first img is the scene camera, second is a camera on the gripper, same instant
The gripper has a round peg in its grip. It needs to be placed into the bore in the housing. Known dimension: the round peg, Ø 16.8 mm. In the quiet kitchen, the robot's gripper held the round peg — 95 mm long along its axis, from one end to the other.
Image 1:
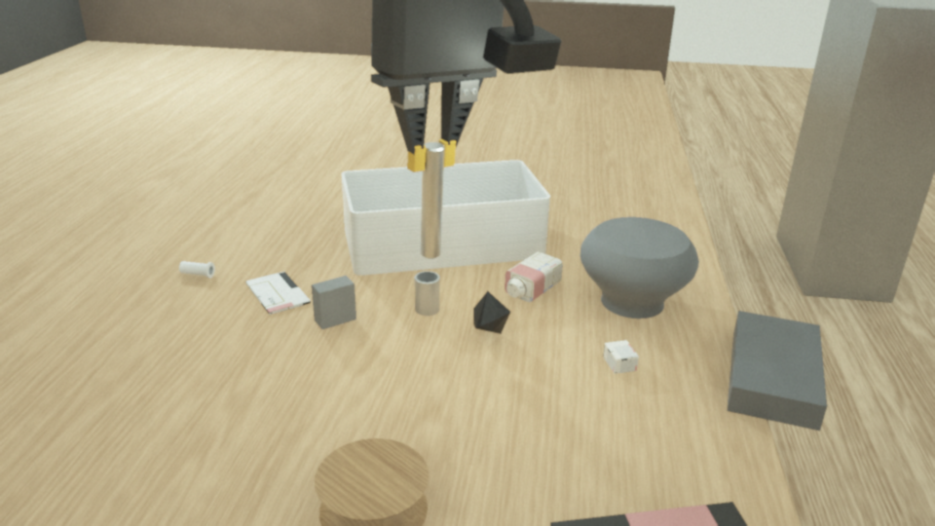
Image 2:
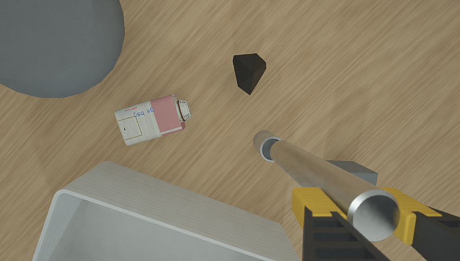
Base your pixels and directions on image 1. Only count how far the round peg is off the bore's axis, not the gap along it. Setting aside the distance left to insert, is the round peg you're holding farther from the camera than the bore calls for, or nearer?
Nearer
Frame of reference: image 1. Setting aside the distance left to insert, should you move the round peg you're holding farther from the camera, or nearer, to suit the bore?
Farther
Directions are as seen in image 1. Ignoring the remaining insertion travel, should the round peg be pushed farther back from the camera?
Yes.
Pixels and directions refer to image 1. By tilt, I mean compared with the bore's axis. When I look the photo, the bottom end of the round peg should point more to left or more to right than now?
right
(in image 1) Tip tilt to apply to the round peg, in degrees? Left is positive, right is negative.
-2°
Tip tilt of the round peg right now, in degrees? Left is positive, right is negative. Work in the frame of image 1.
+2°
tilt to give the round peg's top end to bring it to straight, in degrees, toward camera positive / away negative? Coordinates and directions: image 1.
-2°
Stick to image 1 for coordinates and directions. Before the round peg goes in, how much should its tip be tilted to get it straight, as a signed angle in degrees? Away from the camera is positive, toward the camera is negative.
-2°
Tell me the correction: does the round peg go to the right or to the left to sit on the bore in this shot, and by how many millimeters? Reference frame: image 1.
To the left, 2.8 millimeters
